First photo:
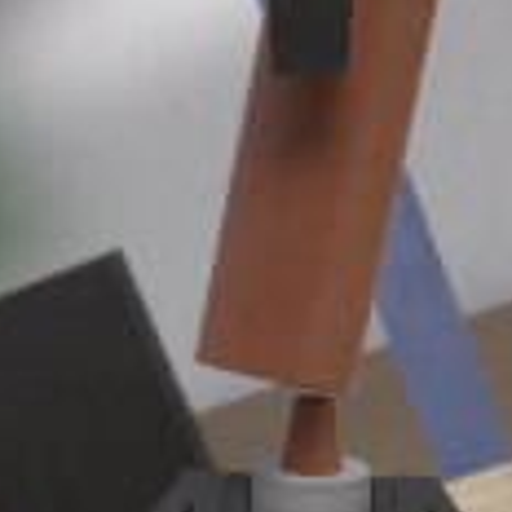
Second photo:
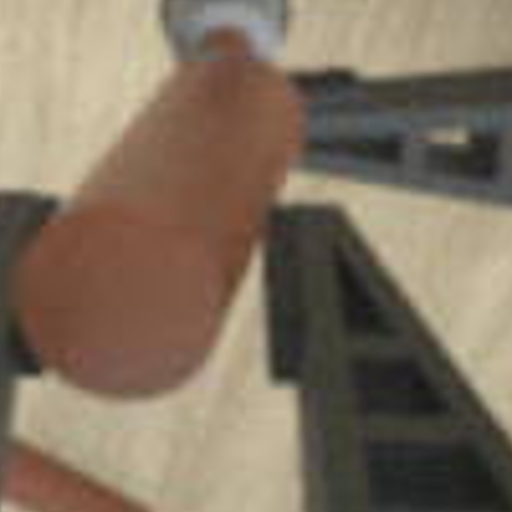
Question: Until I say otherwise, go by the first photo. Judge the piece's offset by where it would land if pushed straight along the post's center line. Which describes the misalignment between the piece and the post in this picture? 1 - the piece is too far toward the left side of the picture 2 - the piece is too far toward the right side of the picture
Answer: 1
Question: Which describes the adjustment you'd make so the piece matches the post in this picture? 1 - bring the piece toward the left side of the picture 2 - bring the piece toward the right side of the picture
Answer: 2
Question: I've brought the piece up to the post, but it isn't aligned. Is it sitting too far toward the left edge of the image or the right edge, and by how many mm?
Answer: The left edge, 4 mm
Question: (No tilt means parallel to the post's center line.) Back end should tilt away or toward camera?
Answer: toward
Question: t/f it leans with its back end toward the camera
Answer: false
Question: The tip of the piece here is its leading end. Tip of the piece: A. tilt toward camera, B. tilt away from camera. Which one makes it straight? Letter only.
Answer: B
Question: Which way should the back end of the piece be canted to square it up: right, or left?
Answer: It should be canted left.
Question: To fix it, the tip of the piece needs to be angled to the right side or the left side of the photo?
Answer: It needs to be angled to the right side.
